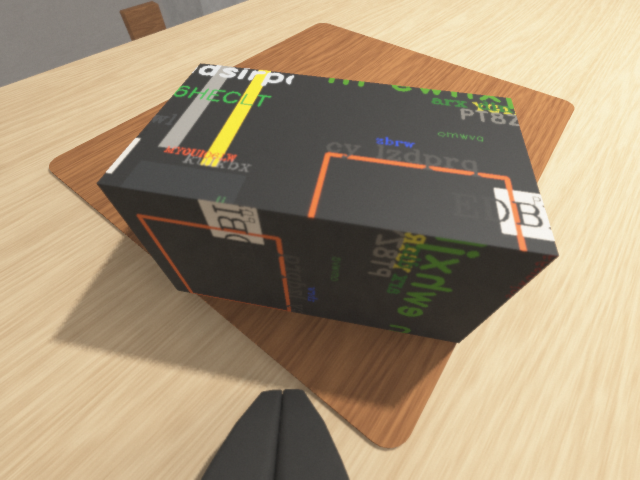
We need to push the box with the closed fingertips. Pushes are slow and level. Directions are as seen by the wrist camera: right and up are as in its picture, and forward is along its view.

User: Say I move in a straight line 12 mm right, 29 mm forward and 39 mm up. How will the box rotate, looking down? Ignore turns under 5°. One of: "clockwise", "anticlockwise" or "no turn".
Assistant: no turn
